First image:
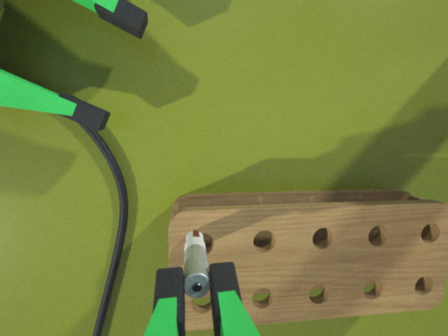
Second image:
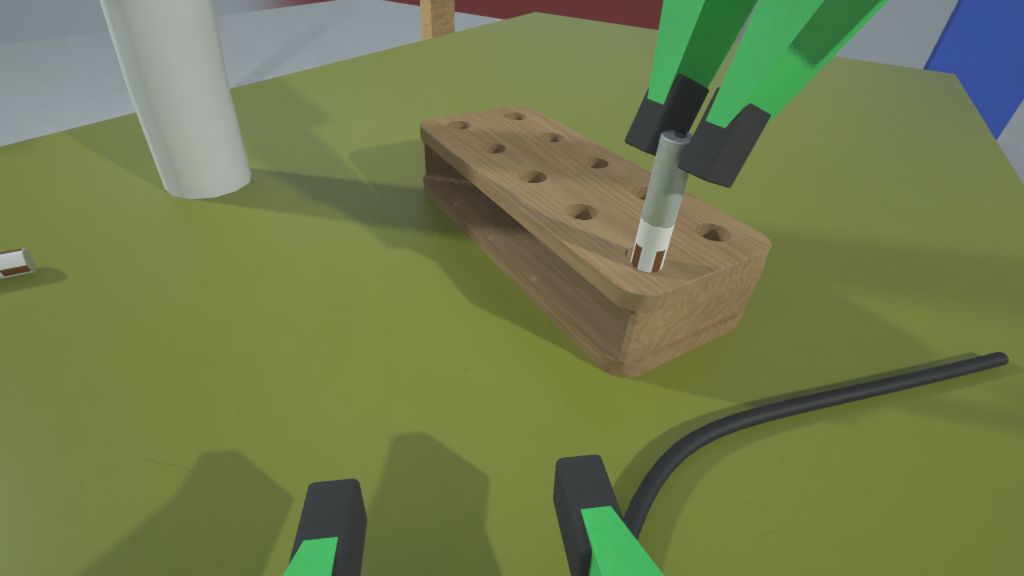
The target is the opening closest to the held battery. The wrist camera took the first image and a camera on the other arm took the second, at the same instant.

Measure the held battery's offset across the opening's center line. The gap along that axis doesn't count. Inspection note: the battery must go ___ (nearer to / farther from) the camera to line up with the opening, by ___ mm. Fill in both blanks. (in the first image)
Farther from, 3.5 mm
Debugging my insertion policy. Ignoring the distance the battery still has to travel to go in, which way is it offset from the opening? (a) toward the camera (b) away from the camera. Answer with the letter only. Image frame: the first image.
a
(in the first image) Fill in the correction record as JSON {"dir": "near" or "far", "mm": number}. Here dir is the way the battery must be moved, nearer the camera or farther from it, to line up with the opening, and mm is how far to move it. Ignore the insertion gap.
{"dir": "far", "mm": 3.5}
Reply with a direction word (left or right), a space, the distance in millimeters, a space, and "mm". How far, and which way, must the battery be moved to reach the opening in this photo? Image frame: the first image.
right 4.0 mm
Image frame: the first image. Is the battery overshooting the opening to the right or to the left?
left
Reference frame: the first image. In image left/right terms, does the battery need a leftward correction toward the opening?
No
